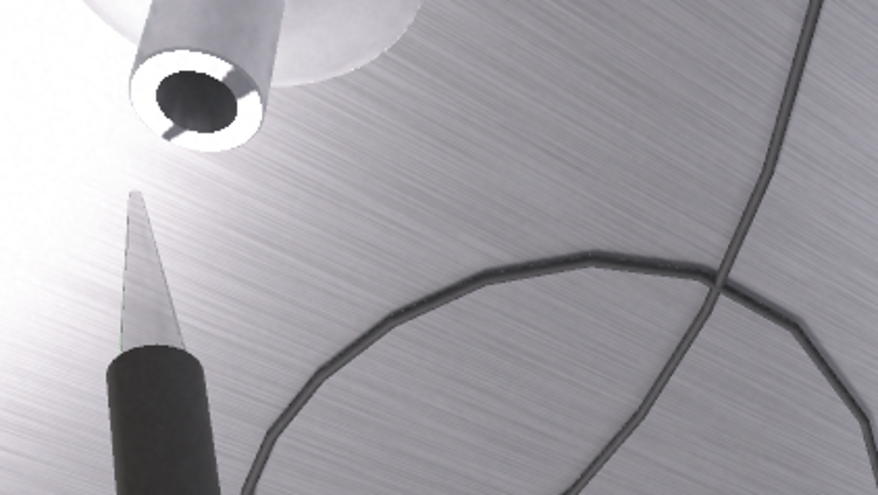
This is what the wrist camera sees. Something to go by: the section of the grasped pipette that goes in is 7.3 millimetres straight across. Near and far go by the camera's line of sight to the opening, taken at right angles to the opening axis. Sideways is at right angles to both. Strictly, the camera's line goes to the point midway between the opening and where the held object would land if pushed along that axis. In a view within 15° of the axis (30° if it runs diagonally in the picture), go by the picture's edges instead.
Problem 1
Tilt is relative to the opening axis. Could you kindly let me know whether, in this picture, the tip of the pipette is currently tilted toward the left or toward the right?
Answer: The tip is tilted toward the left.

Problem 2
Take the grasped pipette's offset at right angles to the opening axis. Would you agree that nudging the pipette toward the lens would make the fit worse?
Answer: No

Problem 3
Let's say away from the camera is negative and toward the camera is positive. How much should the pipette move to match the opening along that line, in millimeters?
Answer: +12 mm

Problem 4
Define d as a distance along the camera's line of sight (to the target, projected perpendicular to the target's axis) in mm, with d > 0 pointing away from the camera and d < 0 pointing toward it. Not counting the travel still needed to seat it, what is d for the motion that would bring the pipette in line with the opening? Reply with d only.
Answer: -12

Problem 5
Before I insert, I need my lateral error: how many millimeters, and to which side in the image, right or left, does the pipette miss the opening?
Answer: 4 mm, left

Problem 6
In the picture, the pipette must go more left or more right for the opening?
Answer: More right
